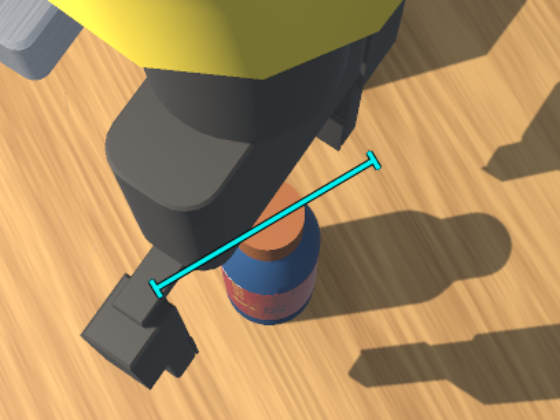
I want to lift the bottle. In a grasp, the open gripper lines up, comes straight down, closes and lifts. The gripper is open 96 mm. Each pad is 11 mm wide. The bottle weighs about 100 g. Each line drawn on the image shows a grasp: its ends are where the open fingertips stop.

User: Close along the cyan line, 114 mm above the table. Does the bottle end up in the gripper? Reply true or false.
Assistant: true
